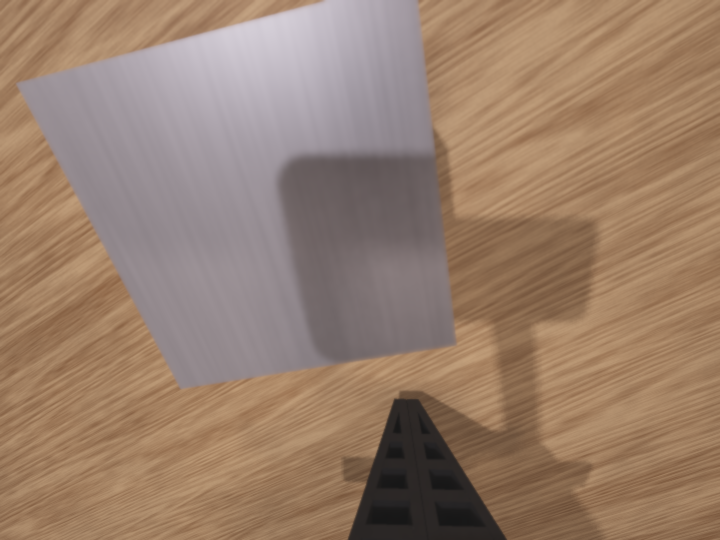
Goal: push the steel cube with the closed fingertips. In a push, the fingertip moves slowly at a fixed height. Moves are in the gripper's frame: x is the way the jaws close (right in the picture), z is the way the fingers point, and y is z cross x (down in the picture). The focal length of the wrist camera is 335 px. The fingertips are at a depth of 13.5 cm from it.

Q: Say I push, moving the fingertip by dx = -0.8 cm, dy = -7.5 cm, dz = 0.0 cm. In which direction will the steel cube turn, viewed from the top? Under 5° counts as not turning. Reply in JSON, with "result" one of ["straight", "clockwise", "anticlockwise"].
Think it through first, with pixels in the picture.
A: The push goes from (404, 415) to (393, 236).
In the picture, it goes mostly up.
The center of mass is at (299, 198). Projected to the push's height, it's at (311, 185).
The push's line passes right of the center of mass.
Pushing up, right of the center of mass, turns it counterclockwise.
Answer: {"result": "anticlockwise"}
